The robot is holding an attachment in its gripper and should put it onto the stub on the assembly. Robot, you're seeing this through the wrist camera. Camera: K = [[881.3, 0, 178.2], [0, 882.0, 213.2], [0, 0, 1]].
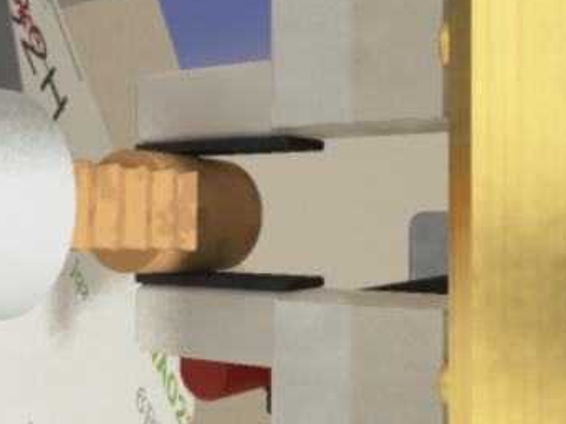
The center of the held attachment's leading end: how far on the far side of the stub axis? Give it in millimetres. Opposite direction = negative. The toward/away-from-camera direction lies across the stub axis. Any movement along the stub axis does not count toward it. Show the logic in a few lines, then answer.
Leading end at (218, 215), stub at (203, 369)
Gap along the axis ≈ 4.7 mm
Pushed straight on, it lands at (234, 216)
Its miss has a component of 44.8 px towards the camera
Scale that way ≈ 5.0 px/mm
Offset = 44.8 / 5.0 = 9.0 mm
Answer: -9.0
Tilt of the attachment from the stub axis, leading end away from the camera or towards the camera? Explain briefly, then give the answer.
Leading end at (218, 215)
30 mm back along its center line: (80, 209)
If it were straight, that would be at (96, 210)
The difference has a component of 16.3 px away from the camera
At about 5.64 px/mm, that's 16.3 / 5.64 = 2.9 mm
Its back end leans asin(2.9 / 30) = 6° that way, so its leading end points towards the camera
Answer: Towards
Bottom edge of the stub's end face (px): (205, 397)
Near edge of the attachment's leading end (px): (263, 208)
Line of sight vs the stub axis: 35 deg
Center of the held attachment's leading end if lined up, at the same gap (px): (187, 372)
